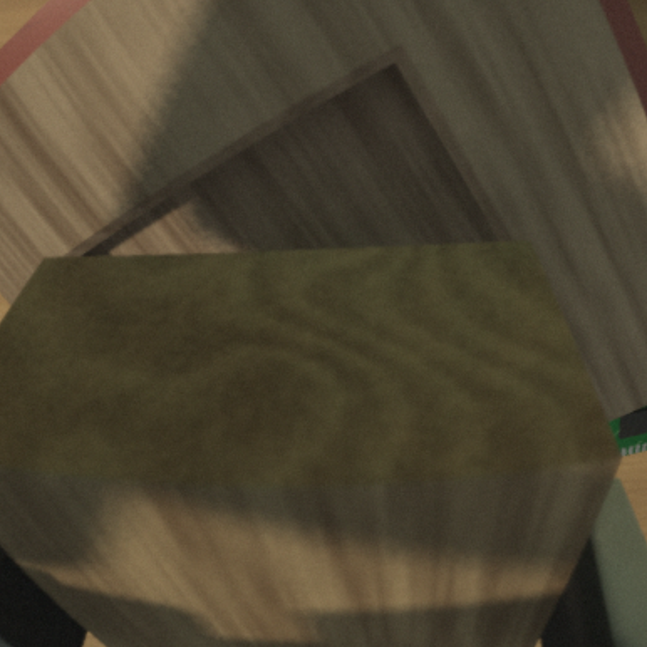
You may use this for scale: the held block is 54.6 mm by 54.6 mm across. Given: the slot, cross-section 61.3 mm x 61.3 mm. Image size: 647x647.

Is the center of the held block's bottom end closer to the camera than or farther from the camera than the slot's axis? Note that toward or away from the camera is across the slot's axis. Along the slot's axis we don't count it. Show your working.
Leading end at (301, 421), slot at (320, 346)
Gap along the axis ≈ 14.3 mm
Pushed straight in, it lands at (313, 350)
Its miss has a component of 4.9 px farther from the camera
Scale that way ≈ 4.85 px/mm
Offset = 4.9 / 4.85 = 1.0 mm
Answer: Farther
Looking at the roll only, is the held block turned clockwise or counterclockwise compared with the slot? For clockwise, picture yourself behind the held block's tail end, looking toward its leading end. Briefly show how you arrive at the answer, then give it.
Across its leading end, its midline runs from (113, 418) to (506, 409)
Matched to the slot, that would run from (162, 475) to (488, 339)
So it's rolled about 29° clockwise
Answer: Clockwise
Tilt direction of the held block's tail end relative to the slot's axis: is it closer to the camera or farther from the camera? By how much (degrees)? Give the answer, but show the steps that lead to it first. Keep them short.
Leading end at (301, 421)
20 mm back along its center line: (294, 554)
If it were straight, that would be at (282, 553)
The difference has a component of 0.2 px farther from the camera
At about 3.93 px/mm, that's 0.2 / 3.93 = 0.1 mm
Its tail end leans asin(0.1 / 20) = 0° that way
Answer: 0°
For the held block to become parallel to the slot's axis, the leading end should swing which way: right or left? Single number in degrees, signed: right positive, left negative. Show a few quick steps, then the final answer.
Leading end at (301, 421)
20 mm back along its center line: (294, 554)
If it were straight, that would be at (282, 553)
The difference has a component of 11.8 px right
At about 9.09 px/mm, that's 11.8 / 9.09 = 1.3 mm
Its tail end leans asin(1.3 / 20) = 4° that way, so its leading end points left
Answer: +4
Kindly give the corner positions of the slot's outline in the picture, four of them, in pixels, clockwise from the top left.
(55, 277), (394, 66), (582, 392), (285, 498)
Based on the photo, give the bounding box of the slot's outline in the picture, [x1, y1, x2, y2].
[55, 66, 582, 498]
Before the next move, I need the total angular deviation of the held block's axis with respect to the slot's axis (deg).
4°
